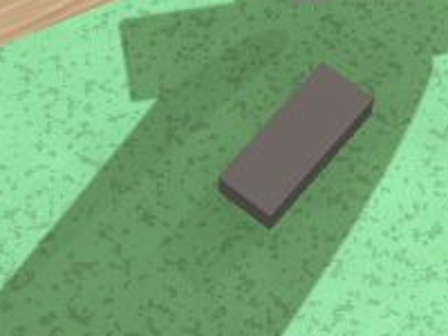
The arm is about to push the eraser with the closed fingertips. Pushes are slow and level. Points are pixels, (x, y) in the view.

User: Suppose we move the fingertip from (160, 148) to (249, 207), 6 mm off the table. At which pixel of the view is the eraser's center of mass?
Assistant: (296, 144)

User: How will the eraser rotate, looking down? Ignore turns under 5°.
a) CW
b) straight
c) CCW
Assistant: c
